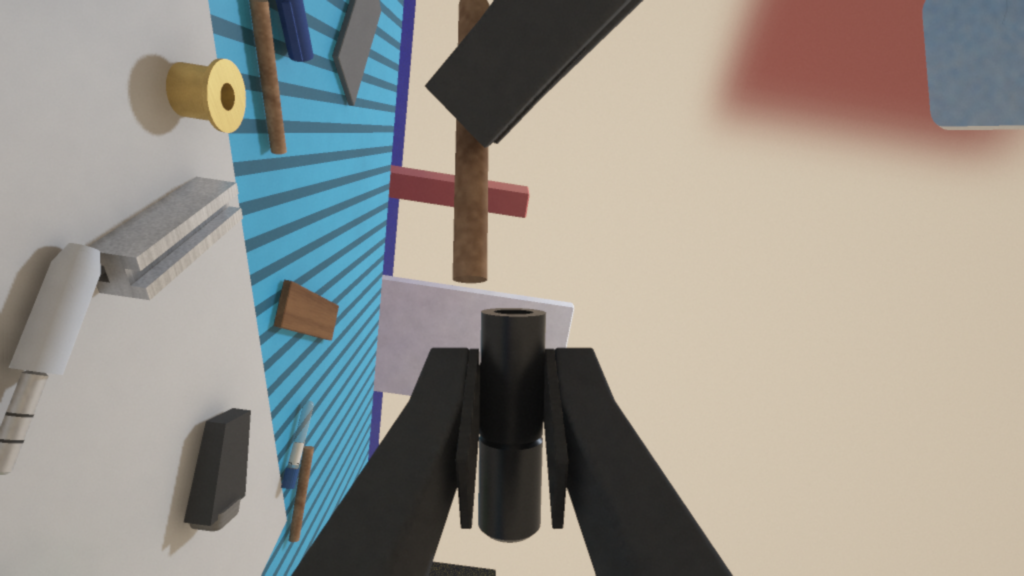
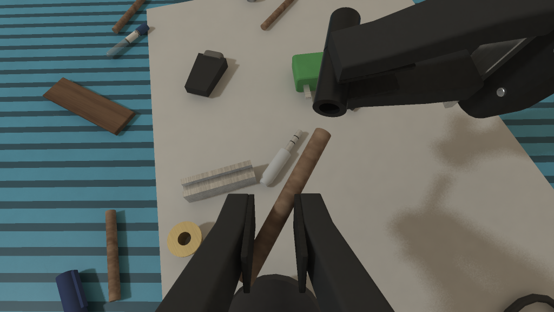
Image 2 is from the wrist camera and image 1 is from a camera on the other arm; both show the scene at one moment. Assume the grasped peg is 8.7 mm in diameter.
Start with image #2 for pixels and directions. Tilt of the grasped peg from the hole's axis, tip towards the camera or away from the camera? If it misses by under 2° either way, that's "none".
none
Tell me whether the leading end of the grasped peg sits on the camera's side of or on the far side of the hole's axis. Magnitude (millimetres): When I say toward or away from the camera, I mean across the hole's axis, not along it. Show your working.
Image #2: tip at (323, 132), hole at (329, 108)
Image #1: tip at (469, 279), hole at (513, 311)
Let g be the gap along the axis, d the offset away from image #2's camera, and s the offset to the right in image #2
s ≈ -0.9 mm
In image #2 it looks 12.2 mm out along the axis: 0.87 g + 0.49 d = 12.2
In image #1 it looks -11.0 mm across the axis (right is positive): -1.0 d + 0.06 s = -11.0
Solving: g = 7.9 mm, d = 10.9 mm
=> 10.9 mm to the far side
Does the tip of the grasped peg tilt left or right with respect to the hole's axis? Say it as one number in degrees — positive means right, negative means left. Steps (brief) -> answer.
Tip at (323, 132)
50 mm back along its center line: (275, 221)
If it were straight, that would be at (305, 232)
The difference has a component of 31.5 px left
At about 2.2 px/mm, that's 31.5 / 2.2 = 14.3 mm
Its tail end leans asin(14.3 / 50) = 17° that way, so its tip points right
=> 17
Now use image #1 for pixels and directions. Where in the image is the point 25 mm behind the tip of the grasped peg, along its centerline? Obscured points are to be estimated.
(471, 185)
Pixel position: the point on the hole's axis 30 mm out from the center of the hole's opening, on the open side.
(516, 190)
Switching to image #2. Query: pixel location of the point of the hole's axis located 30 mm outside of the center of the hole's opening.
(318, 168)
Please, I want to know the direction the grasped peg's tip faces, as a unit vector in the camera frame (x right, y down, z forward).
[0.48, -0.84, 0.24]
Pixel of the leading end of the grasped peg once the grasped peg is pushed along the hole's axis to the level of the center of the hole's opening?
(325, 119)
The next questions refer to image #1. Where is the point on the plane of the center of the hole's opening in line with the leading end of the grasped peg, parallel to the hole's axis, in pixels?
(469, 310)
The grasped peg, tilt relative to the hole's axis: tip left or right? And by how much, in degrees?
1° right
